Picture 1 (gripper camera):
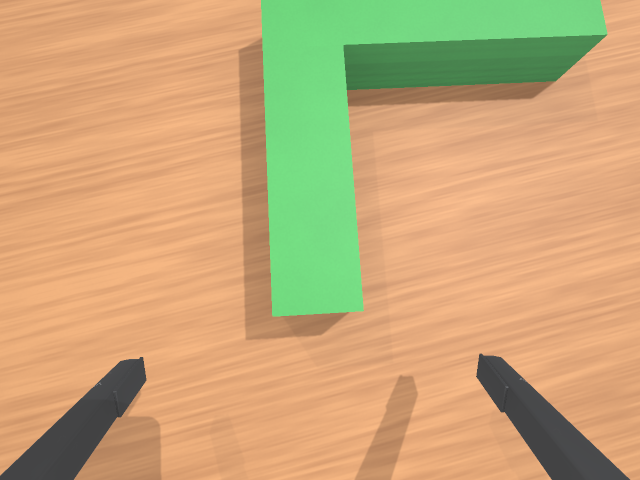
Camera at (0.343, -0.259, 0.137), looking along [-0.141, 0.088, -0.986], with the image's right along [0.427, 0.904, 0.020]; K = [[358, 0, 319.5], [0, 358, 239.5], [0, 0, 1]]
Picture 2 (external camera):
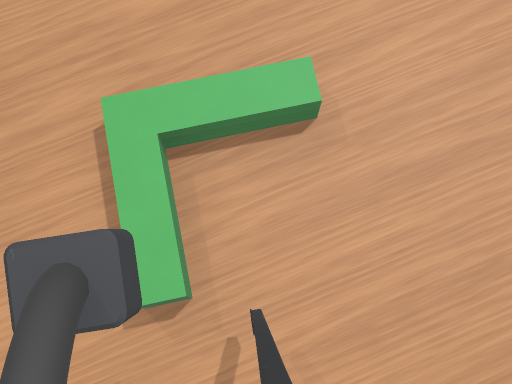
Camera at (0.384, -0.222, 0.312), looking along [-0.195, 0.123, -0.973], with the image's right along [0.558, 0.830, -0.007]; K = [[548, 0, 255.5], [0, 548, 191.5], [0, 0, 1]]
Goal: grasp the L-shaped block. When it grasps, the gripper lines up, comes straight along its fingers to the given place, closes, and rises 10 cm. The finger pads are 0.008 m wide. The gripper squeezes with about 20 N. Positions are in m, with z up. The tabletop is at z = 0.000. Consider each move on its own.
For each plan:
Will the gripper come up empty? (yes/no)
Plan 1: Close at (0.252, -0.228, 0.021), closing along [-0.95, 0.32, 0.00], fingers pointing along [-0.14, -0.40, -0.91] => yes
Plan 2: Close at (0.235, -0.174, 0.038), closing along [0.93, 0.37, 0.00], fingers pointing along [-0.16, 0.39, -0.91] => yes
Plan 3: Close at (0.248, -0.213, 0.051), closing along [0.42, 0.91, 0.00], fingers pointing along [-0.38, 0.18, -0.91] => yes
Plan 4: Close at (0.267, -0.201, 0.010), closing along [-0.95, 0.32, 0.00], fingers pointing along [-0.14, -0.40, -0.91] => no
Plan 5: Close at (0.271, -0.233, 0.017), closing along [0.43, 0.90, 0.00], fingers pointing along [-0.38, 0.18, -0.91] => no
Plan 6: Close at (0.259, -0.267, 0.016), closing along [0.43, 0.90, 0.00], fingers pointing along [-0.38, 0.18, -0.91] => yes
